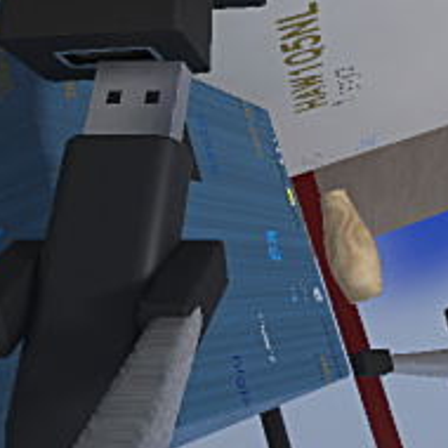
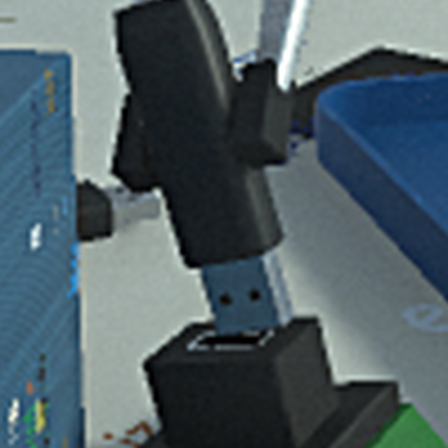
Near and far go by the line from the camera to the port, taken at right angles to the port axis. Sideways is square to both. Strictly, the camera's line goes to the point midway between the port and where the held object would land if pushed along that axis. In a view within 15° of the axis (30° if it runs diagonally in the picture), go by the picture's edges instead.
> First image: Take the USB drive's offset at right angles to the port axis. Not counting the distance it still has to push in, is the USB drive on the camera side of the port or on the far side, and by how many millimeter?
On the camera side, 2.1 mm.

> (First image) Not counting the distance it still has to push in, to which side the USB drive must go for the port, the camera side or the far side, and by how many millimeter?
To the far side, 2.1 mm.

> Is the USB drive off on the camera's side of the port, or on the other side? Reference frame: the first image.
the camera's side

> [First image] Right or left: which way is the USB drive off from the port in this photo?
It's off to the right.

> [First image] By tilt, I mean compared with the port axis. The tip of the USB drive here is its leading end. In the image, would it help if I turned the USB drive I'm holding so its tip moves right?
No

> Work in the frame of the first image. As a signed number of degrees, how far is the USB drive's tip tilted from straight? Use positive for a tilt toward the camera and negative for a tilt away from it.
-2°
